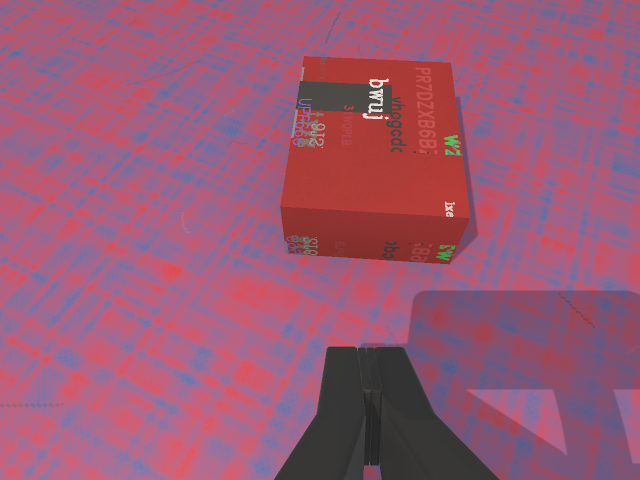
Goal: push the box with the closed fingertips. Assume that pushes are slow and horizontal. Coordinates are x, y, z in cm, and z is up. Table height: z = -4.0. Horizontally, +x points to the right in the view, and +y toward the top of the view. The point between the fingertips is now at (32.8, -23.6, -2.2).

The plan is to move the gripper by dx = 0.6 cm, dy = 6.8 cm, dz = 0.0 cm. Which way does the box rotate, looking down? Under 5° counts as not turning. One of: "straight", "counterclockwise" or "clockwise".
straight

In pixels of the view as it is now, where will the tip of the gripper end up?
(371, 170)

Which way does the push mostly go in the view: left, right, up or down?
up

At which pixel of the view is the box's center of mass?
(372, 153)

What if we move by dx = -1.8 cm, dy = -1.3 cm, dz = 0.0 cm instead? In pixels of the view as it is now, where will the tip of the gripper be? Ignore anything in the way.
(289, 437)

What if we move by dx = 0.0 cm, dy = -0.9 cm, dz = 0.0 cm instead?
(366, 419)
